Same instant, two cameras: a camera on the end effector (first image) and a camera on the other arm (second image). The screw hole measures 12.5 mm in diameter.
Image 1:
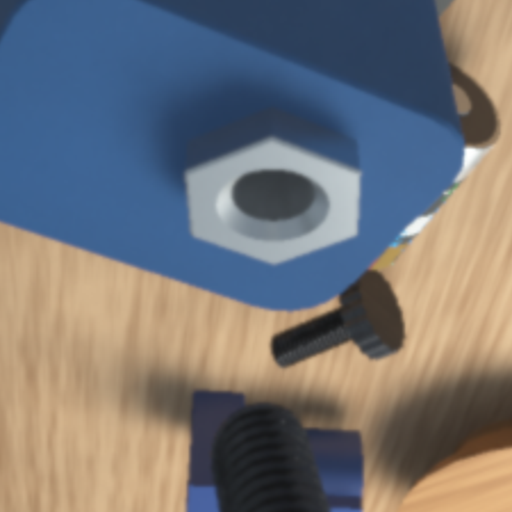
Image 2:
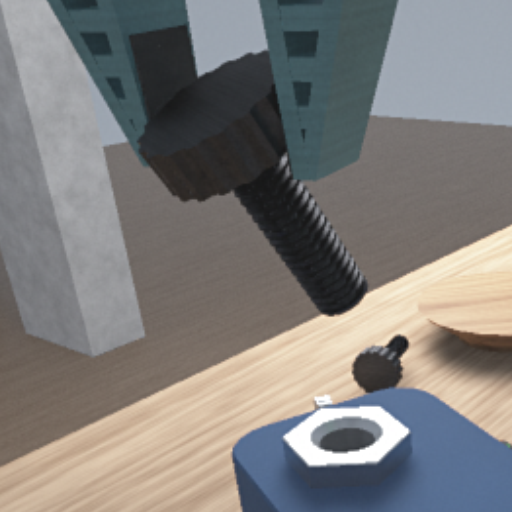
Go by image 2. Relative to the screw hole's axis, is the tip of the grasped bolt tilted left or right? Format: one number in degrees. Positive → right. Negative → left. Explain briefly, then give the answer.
Tip at [343, 296]
30 mm back along its center line: [262, 178]
If it were straight, that would be at [329, 144]
The difference has a component of 68.7 px left
At about 5.54 px/mm, that's 68.7 / 5.54 = 12.4 mm
Its back end leans asin(12.4 / 30) = 24° that way, so its tip points right
=> 24
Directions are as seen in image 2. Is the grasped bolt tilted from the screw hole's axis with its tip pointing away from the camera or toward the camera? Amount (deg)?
Away, 16°
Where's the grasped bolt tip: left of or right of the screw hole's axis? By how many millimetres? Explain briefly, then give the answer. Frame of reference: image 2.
Tip at [343, 296], screw hole at [346, 433]
Gap along the axis ≈ 32.2 mm
Pushed straight in, it lands at [356, 432]
Its miss has a component of 10.1 px right
Scale that way ≈ 4.5 px/mm
Offset = 10.1 / 4.5 = 2.2 mm
=> Right, 2.2 mm
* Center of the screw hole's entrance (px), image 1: [273, 206]
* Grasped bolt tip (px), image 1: [258, 446]
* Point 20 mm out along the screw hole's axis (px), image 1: [273, 340]
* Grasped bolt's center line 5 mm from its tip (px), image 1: [265, 477]
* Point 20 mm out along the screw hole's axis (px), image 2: [338, 352]
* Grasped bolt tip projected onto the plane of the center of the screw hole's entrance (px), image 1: [260, 211]
